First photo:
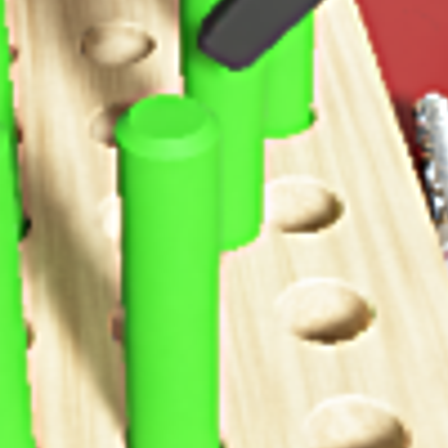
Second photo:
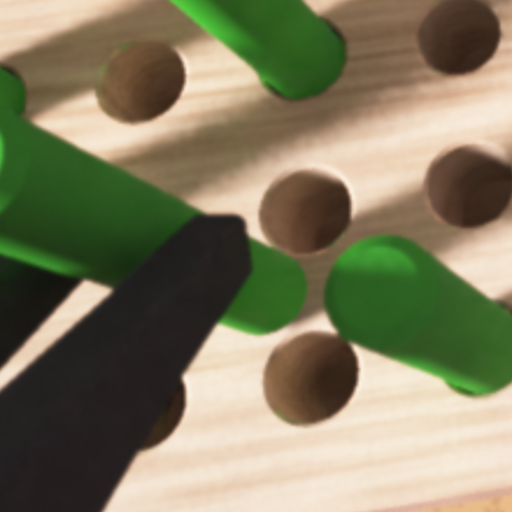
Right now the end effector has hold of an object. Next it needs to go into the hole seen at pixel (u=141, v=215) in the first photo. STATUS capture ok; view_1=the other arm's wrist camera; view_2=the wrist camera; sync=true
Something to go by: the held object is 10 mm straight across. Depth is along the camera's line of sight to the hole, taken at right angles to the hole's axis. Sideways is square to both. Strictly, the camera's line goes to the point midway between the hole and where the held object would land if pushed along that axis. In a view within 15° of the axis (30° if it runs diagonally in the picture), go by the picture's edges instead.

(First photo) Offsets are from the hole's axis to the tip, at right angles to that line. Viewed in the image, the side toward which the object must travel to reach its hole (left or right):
Left
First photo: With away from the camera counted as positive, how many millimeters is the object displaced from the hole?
-3.8 mm
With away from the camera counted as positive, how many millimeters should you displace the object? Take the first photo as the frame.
3.8 mm
